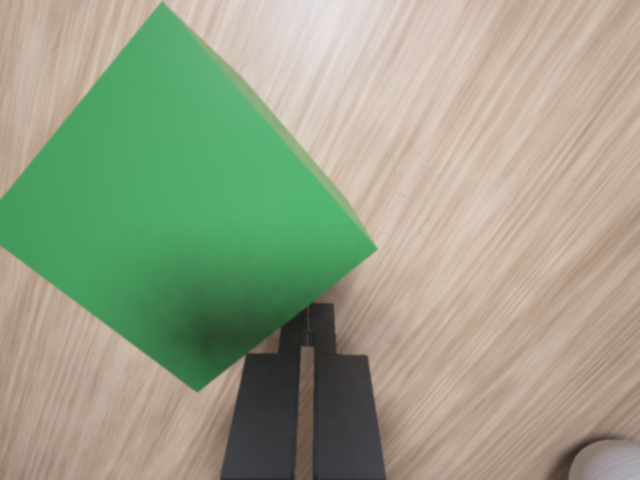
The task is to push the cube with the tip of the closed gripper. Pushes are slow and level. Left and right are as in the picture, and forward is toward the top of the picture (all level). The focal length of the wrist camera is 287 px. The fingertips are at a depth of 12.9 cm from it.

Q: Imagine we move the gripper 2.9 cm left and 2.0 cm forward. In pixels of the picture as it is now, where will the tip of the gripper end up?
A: (241, 269)

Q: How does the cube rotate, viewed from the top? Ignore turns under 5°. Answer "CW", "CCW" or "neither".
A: CW

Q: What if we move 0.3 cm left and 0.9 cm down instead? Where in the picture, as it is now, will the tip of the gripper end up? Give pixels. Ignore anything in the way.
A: (301, 299)

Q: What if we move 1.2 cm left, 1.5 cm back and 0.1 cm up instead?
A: (282, 340)

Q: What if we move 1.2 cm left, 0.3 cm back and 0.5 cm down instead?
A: (282, 310)

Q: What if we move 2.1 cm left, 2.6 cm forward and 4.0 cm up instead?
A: (233, 308)

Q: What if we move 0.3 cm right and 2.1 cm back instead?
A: (315, 348)

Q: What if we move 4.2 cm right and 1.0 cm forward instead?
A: (402, 289)
